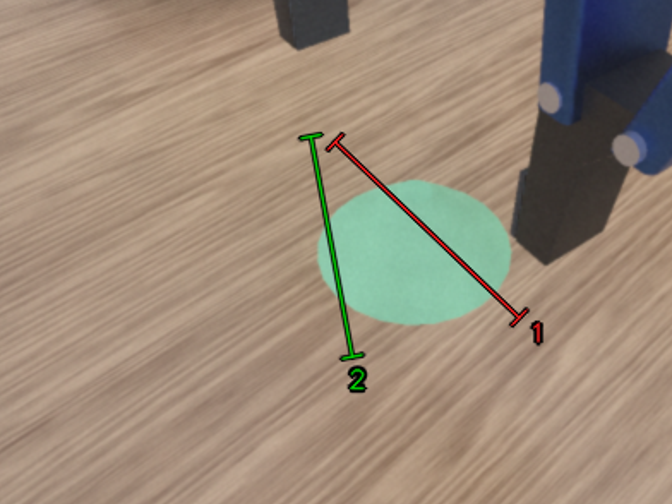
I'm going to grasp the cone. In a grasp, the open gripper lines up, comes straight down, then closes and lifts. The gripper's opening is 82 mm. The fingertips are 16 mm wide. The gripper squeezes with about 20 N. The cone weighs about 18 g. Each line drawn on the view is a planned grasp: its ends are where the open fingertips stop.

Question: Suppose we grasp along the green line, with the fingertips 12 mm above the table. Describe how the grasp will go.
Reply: The fingers miss it, and close on air.
